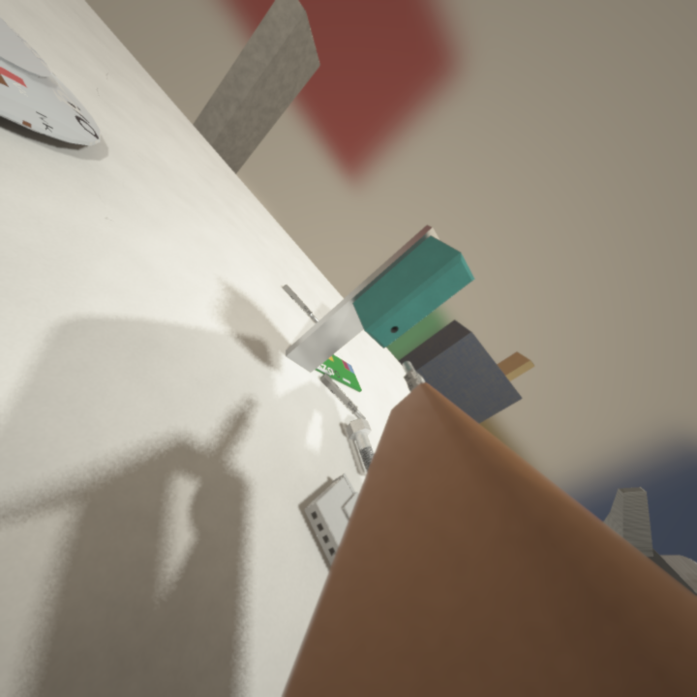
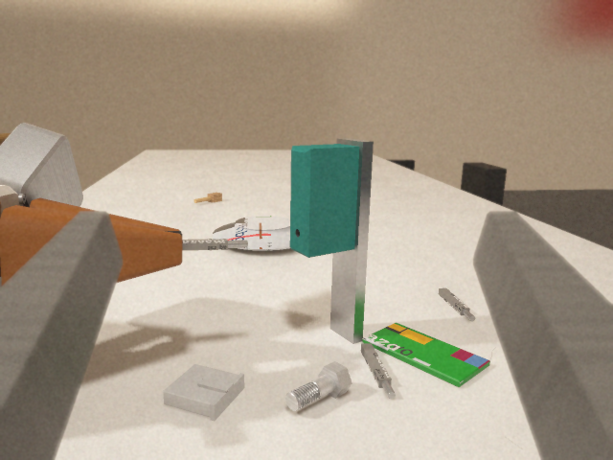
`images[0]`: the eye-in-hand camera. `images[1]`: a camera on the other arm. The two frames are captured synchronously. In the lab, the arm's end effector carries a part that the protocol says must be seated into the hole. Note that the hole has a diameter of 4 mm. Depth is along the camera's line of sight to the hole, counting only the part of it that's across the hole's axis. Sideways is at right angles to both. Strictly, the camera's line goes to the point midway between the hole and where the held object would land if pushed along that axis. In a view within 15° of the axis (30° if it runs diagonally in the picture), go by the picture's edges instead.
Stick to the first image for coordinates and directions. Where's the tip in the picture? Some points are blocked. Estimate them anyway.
(406, 365)
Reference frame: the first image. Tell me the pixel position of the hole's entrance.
(394, 329)
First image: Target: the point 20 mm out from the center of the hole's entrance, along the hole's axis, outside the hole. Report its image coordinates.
(410, 356)
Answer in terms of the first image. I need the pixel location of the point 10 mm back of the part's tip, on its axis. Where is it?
(413, 378)
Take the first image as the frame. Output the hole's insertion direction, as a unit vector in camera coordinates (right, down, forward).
[-0.19, -0.60, 0.78]
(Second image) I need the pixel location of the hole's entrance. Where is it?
(297, 233)
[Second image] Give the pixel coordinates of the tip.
(247, 244)
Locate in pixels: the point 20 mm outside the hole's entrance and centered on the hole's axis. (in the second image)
(260, 238)
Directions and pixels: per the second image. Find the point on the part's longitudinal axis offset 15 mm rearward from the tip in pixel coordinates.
(214, 244)
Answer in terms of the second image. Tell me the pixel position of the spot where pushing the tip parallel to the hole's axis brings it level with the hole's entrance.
(294, 236)
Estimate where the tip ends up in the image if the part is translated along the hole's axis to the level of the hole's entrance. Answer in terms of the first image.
(386, 329)
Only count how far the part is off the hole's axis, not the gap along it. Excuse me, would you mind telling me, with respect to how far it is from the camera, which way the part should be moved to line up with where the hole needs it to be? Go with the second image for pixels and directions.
Nearer the camera
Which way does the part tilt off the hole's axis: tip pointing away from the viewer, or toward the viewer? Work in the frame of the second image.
Toward
